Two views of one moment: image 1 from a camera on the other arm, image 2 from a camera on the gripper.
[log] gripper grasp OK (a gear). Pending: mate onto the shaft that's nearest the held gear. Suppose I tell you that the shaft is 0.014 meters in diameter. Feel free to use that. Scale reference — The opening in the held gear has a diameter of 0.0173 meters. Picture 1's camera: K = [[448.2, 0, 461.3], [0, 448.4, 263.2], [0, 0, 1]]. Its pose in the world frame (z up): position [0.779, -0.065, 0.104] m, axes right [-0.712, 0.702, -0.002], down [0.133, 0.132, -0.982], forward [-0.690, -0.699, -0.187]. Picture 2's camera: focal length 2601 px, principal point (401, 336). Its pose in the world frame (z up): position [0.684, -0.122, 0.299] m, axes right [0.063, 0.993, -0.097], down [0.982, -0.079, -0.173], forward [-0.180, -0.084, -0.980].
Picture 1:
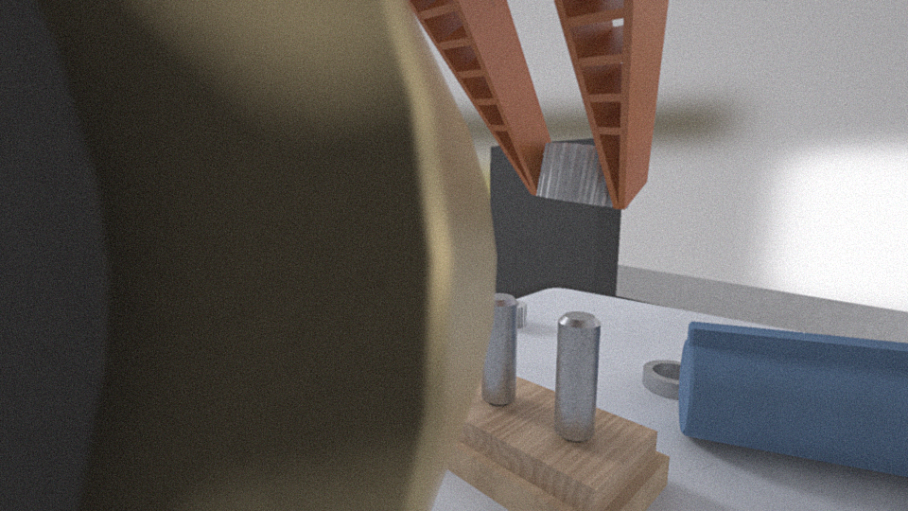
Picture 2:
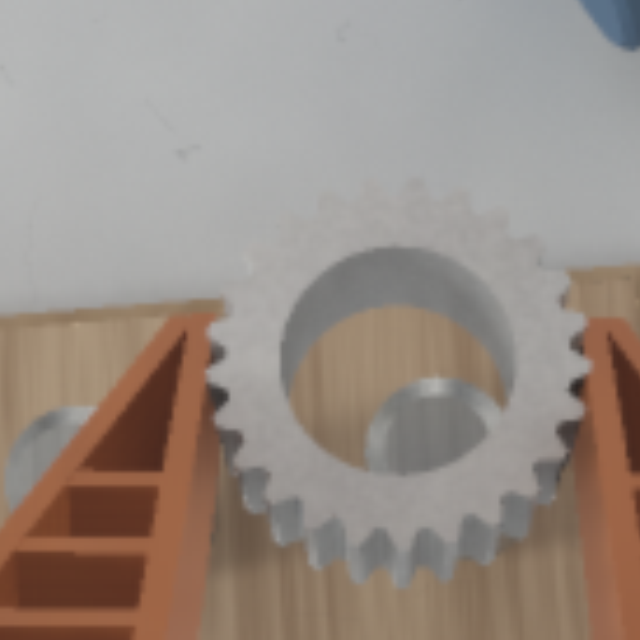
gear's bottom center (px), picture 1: (581, 201)
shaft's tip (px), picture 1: (579, 315)
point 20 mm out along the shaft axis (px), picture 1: (582, 256)
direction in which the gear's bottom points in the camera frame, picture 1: [-0.13, 0.97, 0.20]
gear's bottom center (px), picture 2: (397, 411)
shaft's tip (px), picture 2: (437, 447)
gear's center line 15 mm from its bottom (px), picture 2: (398, 363)
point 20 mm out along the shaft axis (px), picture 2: (417, 417)
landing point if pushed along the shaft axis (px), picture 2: (437, 469)
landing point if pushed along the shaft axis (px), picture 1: (575, 316)
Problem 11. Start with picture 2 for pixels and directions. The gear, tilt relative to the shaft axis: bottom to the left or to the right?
left
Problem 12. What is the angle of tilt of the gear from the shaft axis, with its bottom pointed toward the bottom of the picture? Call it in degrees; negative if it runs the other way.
5
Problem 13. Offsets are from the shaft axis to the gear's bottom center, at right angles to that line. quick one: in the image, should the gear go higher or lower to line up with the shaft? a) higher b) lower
a
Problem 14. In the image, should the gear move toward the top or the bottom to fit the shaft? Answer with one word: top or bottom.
top
